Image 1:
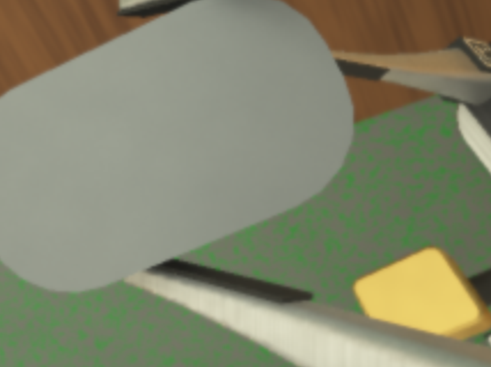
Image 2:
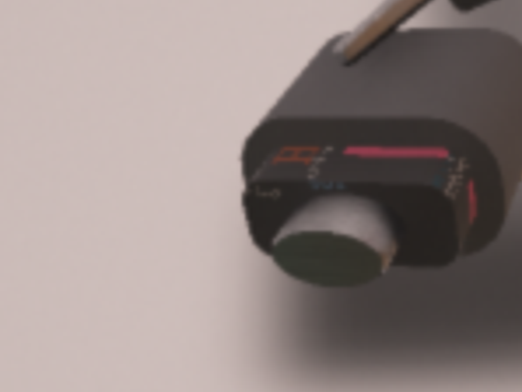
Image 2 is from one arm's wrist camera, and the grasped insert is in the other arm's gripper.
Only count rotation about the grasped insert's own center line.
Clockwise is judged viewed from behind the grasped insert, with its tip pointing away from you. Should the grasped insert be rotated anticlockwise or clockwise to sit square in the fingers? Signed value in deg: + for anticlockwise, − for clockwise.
-25
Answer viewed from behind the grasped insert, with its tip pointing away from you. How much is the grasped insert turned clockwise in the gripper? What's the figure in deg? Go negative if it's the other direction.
-25
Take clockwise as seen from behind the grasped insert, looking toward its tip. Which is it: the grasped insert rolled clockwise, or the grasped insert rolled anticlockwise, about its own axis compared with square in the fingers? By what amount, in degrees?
anticlockwise, 25°
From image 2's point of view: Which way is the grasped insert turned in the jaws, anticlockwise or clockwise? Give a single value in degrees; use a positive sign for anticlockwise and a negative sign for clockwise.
-25
